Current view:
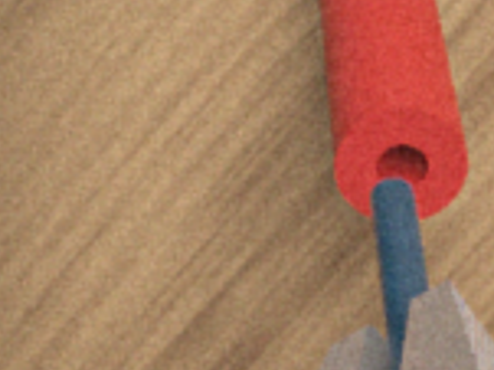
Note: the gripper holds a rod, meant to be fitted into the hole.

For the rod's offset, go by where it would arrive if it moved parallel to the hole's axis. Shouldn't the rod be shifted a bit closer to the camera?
No
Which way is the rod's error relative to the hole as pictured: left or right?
Left
